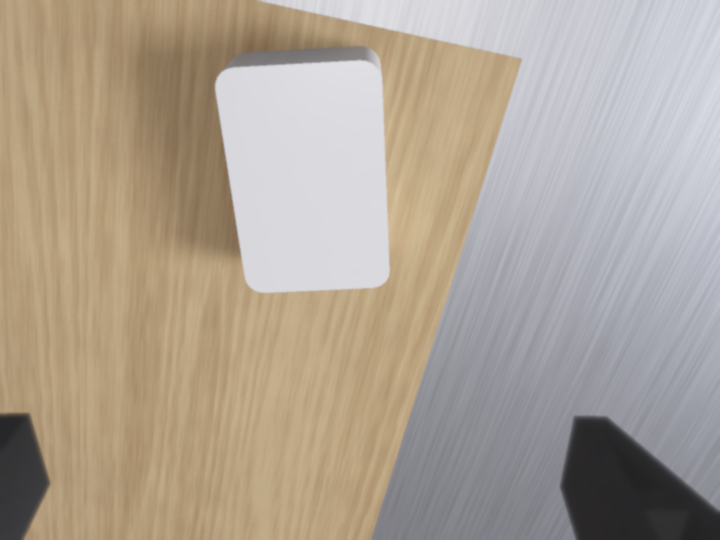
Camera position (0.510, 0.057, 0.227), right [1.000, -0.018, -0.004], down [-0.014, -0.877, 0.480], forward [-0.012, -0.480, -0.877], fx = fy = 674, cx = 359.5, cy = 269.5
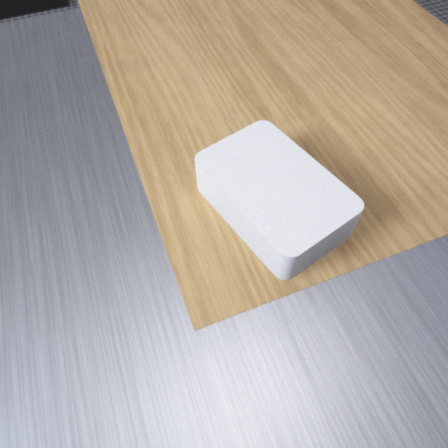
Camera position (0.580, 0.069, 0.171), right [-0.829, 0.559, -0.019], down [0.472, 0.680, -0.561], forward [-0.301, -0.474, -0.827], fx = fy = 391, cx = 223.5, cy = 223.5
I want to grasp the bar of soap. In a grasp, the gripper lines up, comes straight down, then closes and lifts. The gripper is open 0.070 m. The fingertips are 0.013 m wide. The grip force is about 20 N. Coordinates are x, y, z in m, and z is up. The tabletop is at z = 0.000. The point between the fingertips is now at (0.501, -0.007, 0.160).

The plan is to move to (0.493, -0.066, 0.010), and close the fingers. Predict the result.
A finger catches its edge, and pushes it aside.

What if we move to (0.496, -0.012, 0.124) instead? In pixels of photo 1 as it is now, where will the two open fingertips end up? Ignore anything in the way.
(99, 332) and (482, 334)

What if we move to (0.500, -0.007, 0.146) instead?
(73, 383) and (536, 386)

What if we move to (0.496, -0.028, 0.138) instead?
(95, 451) and (492, 453)
